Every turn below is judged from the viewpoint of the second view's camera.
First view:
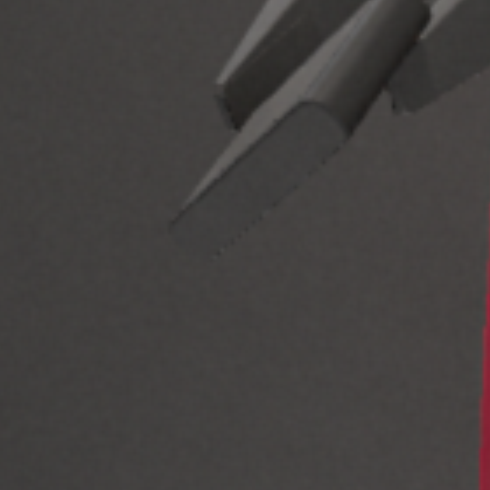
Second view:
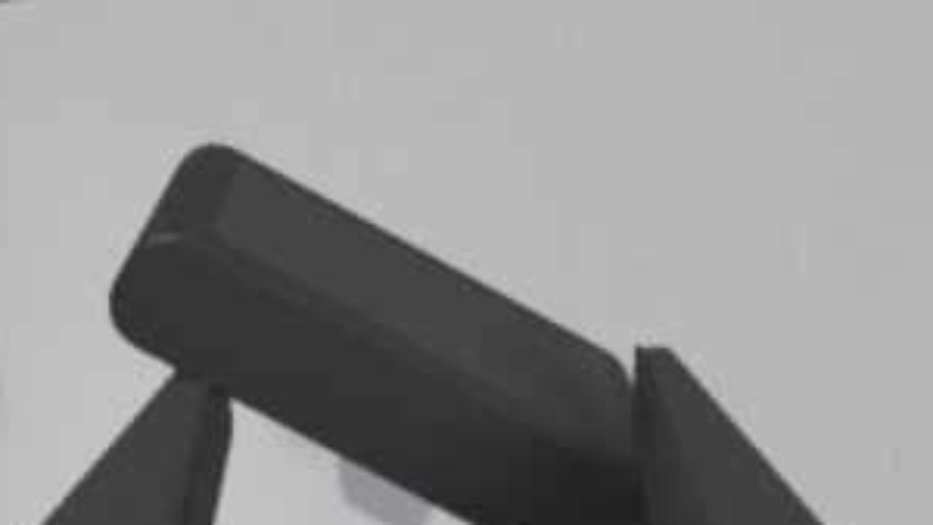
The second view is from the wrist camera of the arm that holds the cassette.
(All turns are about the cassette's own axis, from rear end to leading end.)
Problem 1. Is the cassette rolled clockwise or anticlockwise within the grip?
Clockwise

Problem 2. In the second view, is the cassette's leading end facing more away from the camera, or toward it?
Away
